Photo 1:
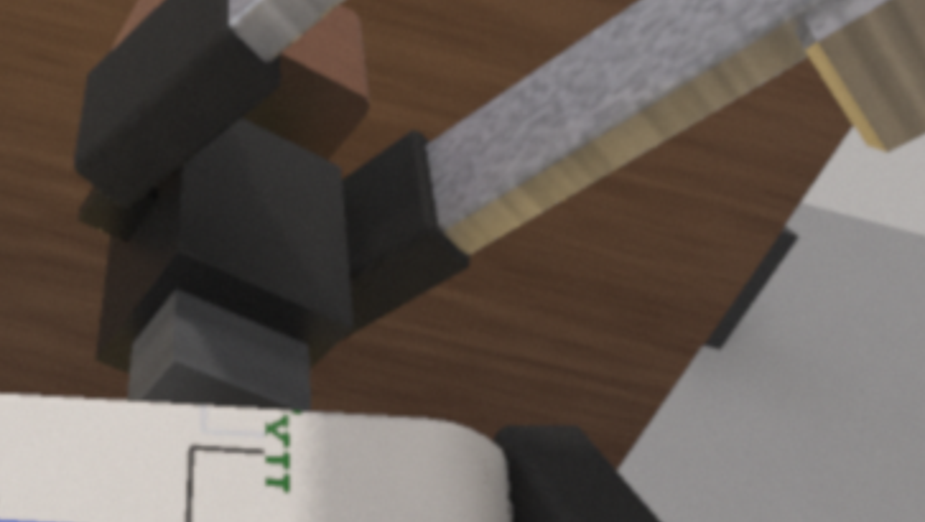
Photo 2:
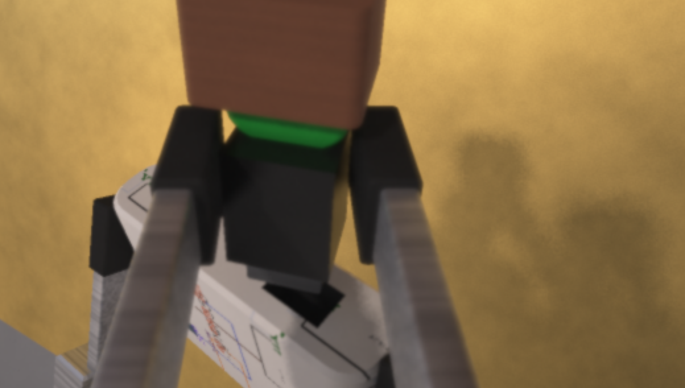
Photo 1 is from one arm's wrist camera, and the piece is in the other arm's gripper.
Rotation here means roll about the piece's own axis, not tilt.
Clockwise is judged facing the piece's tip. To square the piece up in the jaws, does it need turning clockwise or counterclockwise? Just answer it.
Clockwise

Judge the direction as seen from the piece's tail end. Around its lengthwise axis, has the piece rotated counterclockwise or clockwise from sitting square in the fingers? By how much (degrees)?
Clockwise, 15.9 deg
